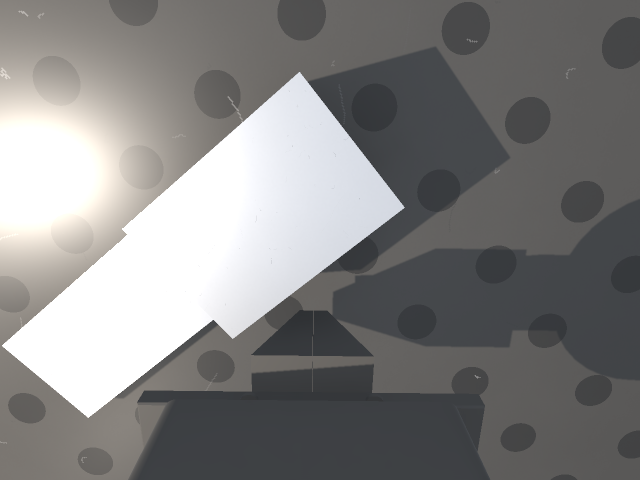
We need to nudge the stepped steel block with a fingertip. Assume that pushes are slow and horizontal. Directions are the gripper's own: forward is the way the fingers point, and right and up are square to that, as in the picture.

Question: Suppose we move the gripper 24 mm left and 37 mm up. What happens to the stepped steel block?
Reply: It slides, and turns counterclockwise by about 15° (seen from above).

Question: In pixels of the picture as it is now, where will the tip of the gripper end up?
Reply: (253, 237)

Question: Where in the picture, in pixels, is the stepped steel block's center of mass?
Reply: (226, 235)

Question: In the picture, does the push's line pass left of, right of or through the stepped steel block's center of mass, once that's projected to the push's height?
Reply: Right of it

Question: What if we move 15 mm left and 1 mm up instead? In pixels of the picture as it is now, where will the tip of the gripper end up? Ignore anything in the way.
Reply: (276, 320)

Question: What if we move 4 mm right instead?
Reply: (321, 323)
